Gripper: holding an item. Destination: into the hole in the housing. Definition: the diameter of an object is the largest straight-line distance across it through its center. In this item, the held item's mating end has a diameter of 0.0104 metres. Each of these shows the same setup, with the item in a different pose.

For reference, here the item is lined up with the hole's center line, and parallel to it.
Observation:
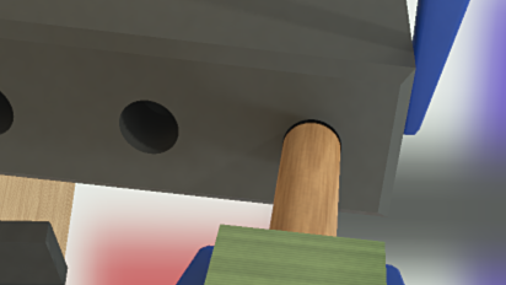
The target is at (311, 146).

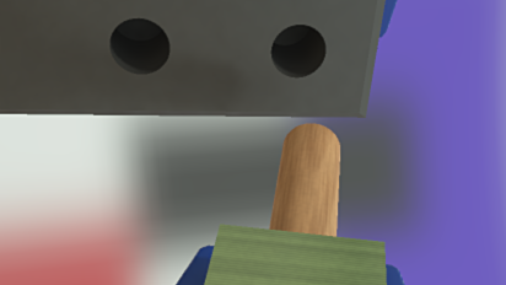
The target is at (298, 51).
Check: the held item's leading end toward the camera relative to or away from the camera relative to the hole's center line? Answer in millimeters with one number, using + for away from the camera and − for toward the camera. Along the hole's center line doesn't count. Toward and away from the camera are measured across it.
8.7

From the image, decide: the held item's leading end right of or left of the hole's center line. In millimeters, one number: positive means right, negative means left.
-4.2

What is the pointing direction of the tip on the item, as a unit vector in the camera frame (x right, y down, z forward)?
[0.03, -0.63, 0.78]

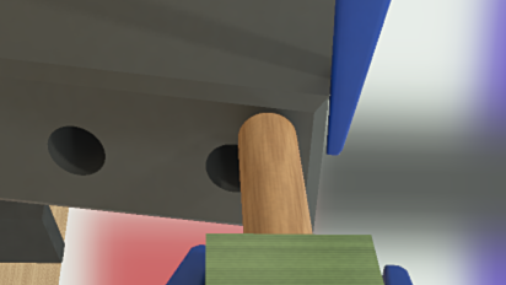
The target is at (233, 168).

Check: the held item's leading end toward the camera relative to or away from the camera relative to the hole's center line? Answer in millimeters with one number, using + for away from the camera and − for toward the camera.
-9.8

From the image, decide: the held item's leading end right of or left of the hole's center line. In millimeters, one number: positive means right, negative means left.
4.7

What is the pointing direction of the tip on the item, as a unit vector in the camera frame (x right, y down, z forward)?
[-0.12, -0.66, 0.74]

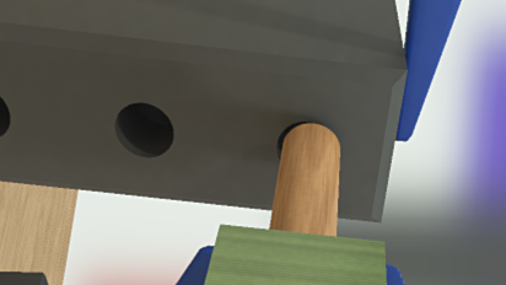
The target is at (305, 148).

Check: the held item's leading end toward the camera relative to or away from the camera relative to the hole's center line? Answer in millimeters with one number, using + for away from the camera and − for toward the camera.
-1.1

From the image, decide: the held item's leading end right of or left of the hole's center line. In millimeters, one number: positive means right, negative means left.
1.0

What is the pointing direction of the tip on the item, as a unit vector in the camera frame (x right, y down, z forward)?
[0.03, -0.63, 0.78]
